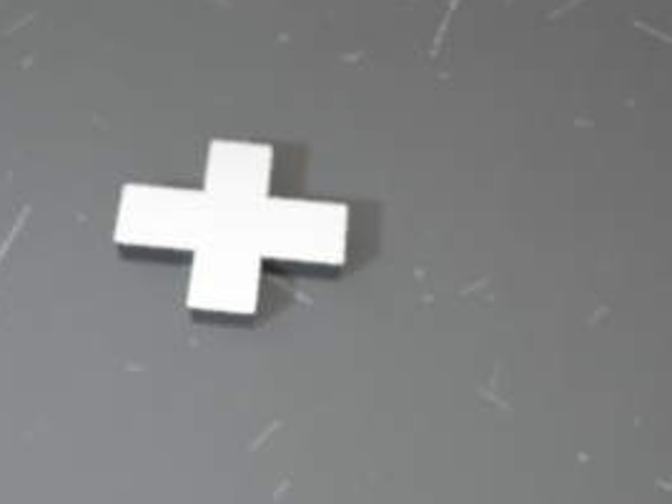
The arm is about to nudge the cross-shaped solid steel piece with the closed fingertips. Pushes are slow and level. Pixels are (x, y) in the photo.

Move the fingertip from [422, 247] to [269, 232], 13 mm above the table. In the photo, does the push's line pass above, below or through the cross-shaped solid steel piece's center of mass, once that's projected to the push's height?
Through it

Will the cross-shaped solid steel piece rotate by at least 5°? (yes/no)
no
